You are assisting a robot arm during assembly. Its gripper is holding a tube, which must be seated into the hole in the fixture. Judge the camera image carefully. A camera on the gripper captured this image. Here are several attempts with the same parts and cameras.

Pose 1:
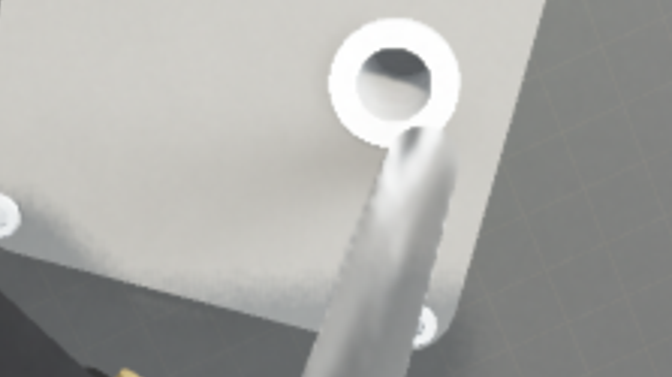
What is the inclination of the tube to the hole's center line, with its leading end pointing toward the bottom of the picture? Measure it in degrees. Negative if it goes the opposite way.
-4
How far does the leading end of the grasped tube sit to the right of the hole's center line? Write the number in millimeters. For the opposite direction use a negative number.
5
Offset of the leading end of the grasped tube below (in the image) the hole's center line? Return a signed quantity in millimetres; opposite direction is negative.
9

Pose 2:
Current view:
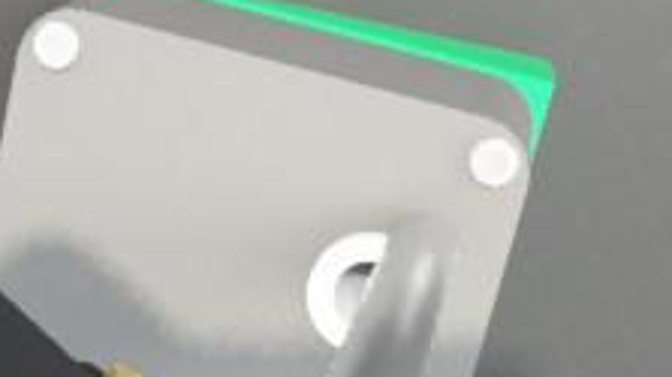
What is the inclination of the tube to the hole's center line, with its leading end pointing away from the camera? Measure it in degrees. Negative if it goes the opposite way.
-1
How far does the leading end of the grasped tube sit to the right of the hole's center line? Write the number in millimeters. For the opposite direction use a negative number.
5
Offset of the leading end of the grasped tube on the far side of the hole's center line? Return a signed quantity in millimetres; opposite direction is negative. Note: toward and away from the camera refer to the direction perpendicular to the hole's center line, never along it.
-10

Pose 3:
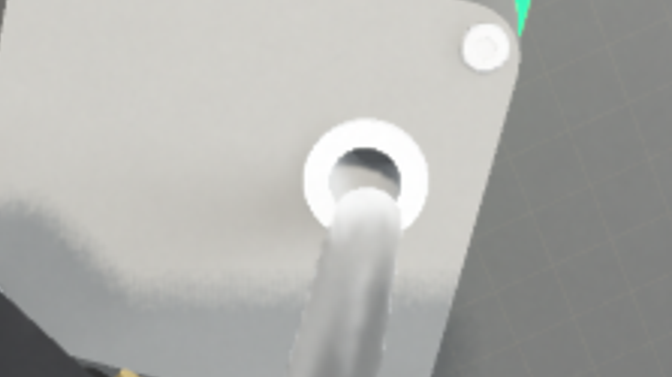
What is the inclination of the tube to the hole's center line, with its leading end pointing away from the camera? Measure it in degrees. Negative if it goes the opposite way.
1
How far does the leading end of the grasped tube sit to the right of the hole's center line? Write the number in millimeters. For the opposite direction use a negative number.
2
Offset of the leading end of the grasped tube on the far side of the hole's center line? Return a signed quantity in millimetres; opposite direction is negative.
2

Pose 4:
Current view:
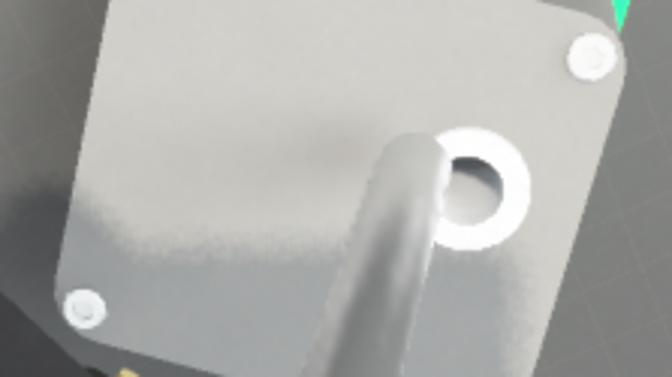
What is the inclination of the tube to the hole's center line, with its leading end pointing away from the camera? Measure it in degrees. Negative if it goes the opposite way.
-3
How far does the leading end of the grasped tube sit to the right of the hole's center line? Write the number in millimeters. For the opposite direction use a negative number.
-8
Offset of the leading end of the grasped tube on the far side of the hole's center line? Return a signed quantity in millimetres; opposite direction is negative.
-6

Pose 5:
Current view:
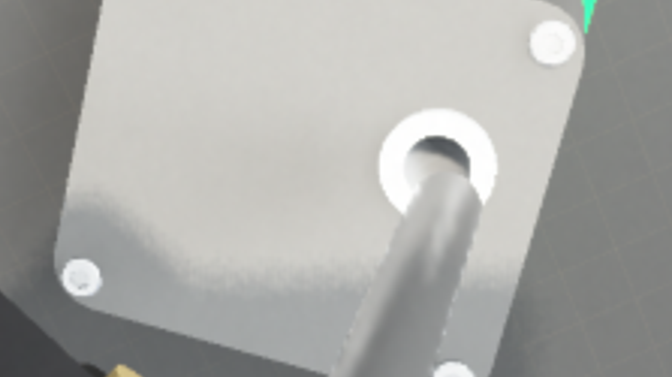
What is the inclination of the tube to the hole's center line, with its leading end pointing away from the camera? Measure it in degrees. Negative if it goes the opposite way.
-1
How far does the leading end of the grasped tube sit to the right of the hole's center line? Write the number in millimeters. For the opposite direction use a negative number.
3
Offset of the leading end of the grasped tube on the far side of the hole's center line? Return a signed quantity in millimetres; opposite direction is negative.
-4

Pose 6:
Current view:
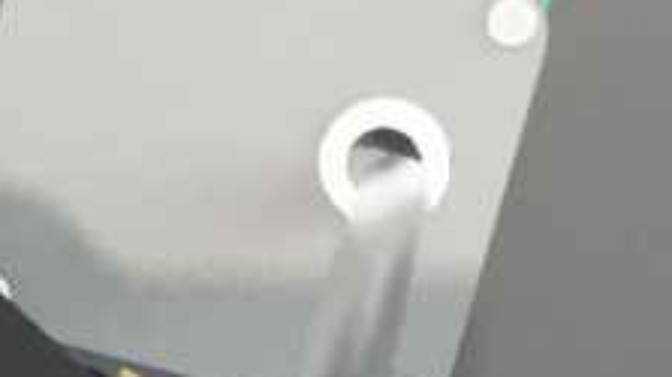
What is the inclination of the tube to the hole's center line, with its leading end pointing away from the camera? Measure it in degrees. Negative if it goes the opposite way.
-2
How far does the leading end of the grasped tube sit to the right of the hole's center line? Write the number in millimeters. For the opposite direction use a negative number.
2
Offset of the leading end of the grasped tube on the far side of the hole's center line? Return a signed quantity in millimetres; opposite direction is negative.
3

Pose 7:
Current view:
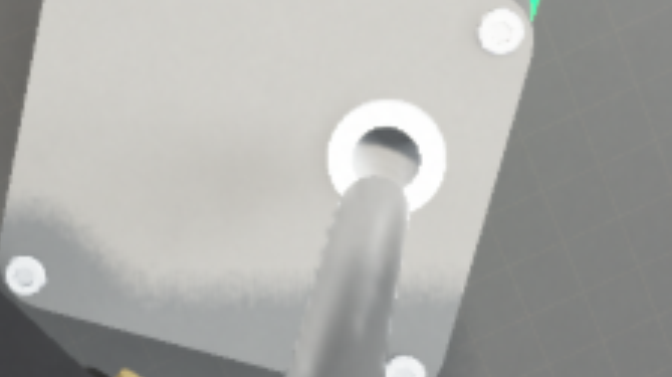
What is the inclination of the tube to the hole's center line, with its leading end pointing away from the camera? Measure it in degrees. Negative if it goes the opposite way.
0
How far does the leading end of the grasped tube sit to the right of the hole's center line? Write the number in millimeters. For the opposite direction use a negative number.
0
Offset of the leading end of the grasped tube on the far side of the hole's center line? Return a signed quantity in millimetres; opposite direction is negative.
0

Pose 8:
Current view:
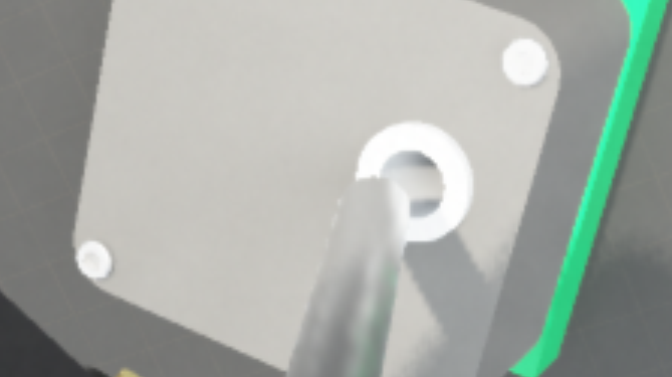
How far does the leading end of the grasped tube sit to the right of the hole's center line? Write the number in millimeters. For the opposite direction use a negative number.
3
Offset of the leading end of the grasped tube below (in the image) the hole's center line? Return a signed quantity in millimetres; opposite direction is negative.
-2
